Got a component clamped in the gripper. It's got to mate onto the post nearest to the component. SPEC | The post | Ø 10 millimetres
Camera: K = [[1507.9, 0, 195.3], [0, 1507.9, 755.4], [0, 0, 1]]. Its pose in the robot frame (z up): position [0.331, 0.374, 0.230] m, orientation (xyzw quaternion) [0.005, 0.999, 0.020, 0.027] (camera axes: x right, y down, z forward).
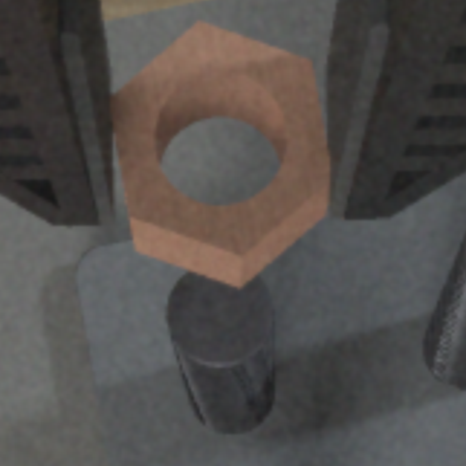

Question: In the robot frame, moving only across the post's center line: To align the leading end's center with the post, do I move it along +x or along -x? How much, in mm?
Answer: 0.5 mm +x

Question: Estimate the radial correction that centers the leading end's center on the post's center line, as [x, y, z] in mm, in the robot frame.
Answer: [0.5, 8.4, 0.0]
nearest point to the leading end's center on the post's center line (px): x=215, y=281

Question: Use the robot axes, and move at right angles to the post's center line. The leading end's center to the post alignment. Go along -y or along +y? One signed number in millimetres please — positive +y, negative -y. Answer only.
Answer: 8.4
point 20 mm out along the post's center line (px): x=210, y=247

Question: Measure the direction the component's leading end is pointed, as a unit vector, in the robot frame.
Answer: [0.04, 0.03, -1.00]

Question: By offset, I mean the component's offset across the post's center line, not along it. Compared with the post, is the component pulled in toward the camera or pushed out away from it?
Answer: Pushed out

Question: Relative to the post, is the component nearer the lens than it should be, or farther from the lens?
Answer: Farther
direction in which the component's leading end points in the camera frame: [0.01, -0.01, 1.00]

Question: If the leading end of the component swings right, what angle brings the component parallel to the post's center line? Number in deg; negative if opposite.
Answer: 2.6

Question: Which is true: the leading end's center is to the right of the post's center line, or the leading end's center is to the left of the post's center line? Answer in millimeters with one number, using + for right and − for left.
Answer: 1.4

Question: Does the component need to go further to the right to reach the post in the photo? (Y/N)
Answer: N
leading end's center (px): x=220, y=179
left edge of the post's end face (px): x=167, y=320

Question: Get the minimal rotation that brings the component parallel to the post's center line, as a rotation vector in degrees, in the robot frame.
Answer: [-2, 2, 0]
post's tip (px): x=220, y=312
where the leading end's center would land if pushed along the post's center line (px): x=224, y=218
